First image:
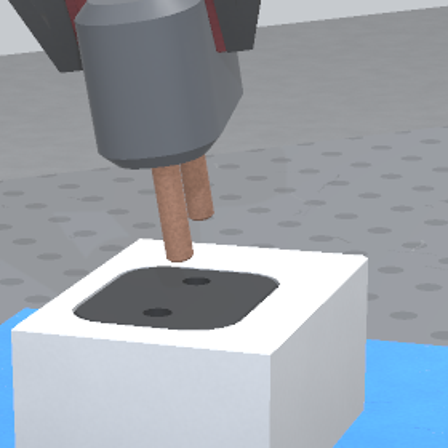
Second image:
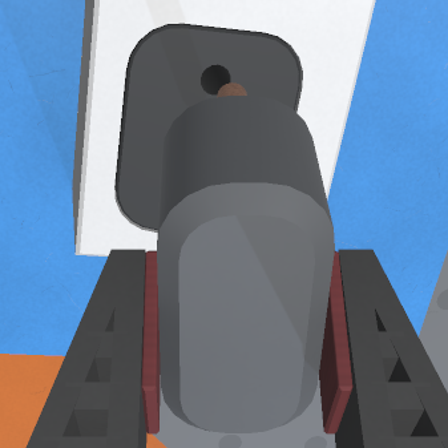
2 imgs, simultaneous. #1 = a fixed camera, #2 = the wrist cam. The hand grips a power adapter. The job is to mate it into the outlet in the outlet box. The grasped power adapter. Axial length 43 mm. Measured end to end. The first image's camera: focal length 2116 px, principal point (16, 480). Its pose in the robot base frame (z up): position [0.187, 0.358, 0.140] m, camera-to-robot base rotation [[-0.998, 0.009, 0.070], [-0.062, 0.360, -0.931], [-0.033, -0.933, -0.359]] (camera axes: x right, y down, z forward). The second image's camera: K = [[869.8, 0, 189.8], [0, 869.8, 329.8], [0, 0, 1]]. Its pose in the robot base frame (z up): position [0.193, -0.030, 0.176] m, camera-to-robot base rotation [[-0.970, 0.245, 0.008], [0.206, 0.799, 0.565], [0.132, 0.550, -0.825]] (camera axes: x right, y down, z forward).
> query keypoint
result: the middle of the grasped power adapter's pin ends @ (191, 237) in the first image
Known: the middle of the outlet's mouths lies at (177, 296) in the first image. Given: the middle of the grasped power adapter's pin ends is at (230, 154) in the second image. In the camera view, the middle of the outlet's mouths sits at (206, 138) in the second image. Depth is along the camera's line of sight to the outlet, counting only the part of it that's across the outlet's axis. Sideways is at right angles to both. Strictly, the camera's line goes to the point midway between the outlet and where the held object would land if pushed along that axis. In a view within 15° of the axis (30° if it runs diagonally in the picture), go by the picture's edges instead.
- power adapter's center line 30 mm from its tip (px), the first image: (161, 56)
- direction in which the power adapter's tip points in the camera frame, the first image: [0.19, 0.89, 0.41]
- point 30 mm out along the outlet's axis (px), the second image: (239, 221)
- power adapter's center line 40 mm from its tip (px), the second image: (242, 320)
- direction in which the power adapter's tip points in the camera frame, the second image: [0.00, -0.64, 0.77]
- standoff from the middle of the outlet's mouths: 9.7 mm
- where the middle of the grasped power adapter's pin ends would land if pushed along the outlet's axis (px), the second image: (219, 131)
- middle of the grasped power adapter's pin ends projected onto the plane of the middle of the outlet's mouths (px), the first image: (191, 295)
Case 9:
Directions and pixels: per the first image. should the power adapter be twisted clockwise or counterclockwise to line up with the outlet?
clockwise
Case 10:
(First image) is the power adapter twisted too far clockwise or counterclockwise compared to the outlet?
counterclockwise
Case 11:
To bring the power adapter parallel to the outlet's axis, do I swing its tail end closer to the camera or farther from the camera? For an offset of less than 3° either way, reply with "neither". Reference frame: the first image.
farther
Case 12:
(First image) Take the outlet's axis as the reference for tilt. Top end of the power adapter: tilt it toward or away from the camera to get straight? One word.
away
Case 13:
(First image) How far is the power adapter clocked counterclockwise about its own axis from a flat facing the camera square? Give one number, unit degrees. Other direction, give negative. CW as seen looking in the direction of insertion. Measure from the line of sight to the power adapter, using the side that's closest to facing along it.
-13
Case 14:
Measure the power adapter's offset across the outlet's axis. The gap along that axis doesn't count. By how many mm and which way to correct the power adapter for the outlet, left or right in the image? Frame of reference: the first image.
2.3 mm left
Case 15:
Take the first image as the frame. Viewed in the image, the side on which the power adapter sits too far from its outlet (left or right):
Right
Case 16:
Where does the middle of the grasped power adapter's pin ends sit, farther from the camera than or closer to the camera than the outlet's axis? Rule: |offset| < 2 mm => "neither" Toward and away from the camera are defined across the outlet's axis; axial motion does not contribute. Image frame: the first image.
neither
